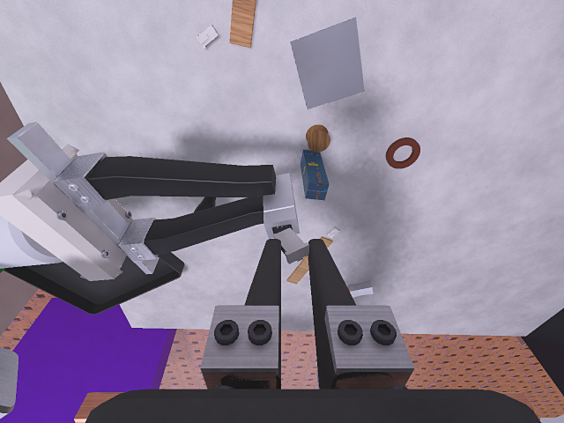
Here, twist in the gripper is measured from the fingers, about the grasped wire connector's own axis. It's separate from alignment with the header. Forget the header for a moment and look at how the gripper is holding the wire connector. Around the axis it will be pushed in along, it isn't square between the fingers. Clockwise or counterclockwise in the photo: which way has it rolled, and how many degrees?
counterclockwise, 13 degrees

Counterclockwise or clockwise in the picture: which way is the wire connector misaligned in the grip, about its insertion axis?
counterclockwise

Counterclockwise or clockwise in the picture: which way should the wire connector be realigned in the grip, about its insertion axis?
clockwise

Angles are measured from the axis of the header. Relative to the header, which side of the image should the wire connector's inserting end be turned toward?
Right

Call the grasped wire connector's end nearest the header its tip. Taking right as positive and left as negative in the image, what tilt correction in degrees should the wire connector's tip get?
21°

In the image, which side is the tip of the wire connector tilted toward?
Left

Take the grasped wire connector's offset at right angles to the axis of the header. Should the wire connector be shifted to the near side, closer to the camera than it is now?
Yes

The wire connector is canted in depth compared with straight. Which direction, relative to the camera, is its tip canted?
Away from the camera

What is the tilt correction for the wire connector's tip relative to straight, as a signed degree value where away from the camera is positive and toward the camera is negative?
-16°
